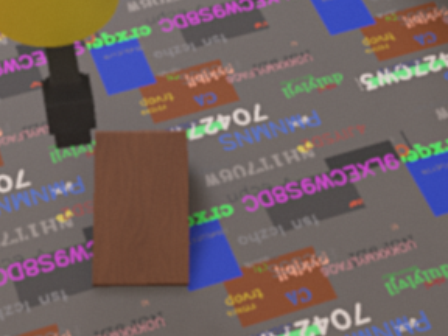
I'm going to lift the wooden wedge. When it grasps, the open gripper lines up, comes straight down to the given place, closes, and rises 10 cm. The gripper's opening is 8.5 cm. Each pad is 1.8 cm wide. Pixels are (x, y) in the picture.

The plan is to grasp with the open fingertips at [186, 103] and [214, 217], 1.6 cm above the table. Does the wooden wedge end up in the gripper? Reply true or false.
false
